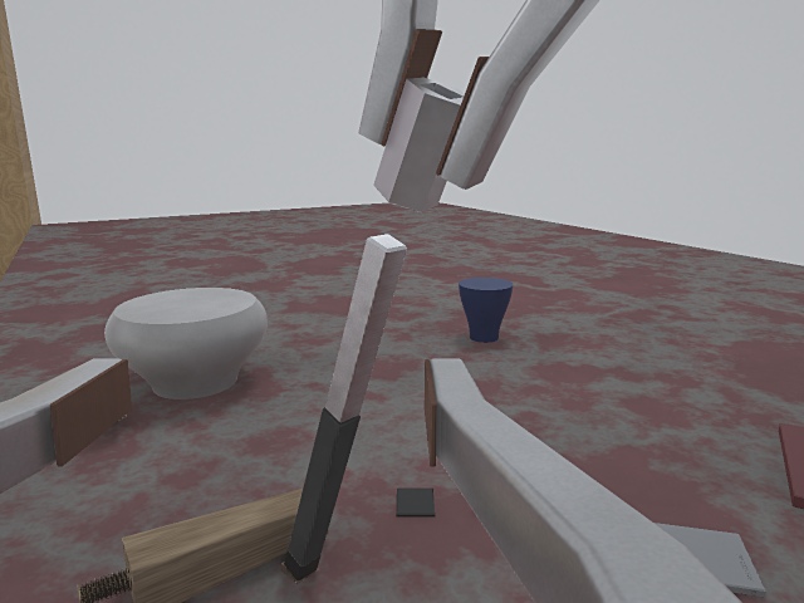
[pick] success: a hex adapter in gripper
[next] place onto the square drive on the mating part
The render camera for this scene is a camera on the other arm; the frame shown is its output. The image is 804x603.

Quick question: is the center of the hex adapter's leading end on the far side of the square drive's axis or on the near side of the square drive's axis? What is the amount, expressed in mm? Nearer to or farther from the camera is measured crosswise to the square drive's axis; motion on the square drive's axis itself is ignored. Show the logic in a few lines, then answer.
Leading end at (405, 195), square drive at (387, 241)
Gap along the axis ≈ 14.9 mm
Pushed straight on, it lands at (393, 240)
Its miss has a component of 2.3 px to the far side
Scale that way ≈ 1.3 px/mm
Offset = 2.3 / 1.3 = 1.8 mm
So: far side, 1.8 mm
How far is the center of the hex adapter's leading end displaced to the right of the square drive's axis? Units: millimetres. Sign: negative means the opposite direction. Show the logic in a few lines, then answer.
Leading end at (405, 195), square drive at (387, 241)
Gap along the axis ≈ 14.9 mm
Pushed straight on, it lands at (393, 240)
Its miss has a component of 5.4 px right
Scale that way ≈ 3.24 px/mm
Offset = 5.4 / 3.24 = 1.7 mm
So: 1.7
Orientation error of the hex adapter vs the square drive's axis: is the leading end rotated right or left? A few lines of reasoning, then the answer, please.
Leading end at (405, 195)
30 mm back along its center line: (439, 97)
If it were straight, that would be at (433, 94)
The difference has a component of 6.8 px right
At about 3.67 px/mm, that's 6.8 / 3.67 = 1.9 mm
Its rear end leans asin(1.9 / 30) = 4° that way, so its leading end points left
So: left
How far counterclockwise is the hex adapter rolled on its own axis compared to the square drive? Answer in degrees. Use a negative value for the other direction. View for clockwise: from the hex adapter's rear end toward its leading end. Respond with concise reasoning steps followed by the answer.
Across its leading end, its midline runs from (382, 182) to (429, 209)
Matched to the square drive, that would run from (386, 182) to (425, 210)
So it's rolled about 15° counterclockwise
So: 15
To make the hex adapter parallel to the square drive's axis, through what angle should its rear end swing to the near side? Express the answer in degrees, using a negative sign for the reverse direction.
-3
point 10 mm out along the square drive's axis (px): (395, 211)
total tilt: 5 degrees
